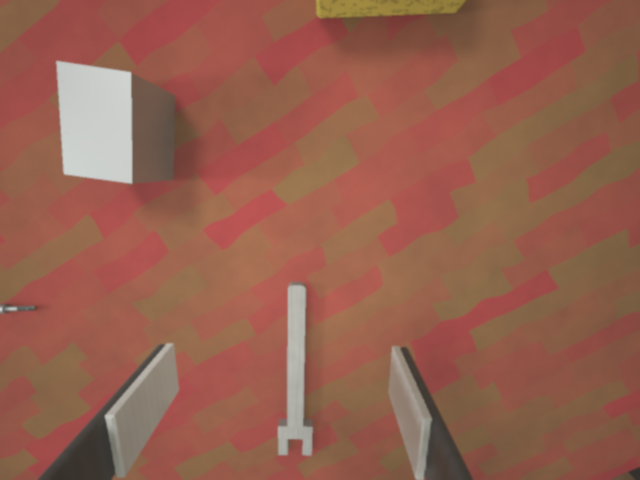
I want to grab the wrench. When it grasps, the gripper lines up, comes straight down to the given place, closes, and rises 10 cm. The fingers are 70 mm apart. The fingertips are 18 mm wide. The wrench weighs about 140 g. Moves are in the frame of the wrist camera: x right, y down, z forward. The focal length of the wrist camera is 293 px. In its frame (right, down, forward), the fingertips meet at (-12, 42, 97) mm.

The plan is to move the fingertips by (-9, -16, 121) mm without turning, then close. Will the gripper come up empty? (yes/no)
yes

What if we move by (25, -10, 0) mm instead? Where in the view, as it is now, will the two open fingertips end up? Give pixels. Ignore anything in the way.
(252, 335) and (464, 338)

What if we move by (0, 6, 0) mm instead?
(177, 384) and (389, 387)
